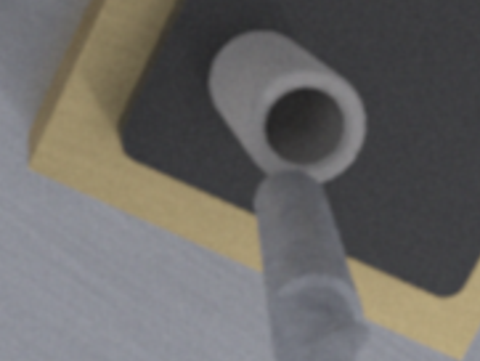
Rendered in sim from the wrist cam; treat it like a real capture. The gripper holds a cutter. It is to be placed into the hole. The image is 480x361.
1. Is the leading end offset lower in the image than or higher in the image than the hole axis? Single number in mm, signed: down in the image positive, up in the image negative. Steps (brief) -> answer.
Leading end at x=289, y=201, hole at x=305, y=127
Gap along the axis ≈ 2.1 mm
Pushed straight in, it lands at x=286, y=196
Its miss has a component of 68.9 px down in the image
Scale that way ≈ 9.13 px/mm
Offset = 68.9 / 9.13 = 7.5 mm
=> +7.5

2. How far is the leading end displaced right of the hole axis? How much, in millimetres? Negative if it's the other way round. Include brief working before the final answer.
Leading end at x=289, y=201, hole at x=305, y=127
Gap along the axis ≈ 2.1 mm
Pushed straight in, it lands at x=286, y=196
Its miss has a component of 16.4 px left
Scale that way ≈ 9.37 px/mm
Offset = 16.4 / 9.37 = 1.8 mm
=> -1.8
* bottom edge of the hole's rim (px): x=303, y=166
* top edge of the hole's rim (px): x=307, y=87
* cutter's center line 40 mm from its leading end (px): x=320, y=337
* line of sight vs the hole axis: 17 degrees
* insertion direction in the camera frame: [0.00, -0.22, 0.98]
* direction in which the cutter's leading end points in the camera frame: [0.14, -0.22, 0.97]
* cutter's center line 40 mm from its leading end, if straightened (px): x=391, y=340
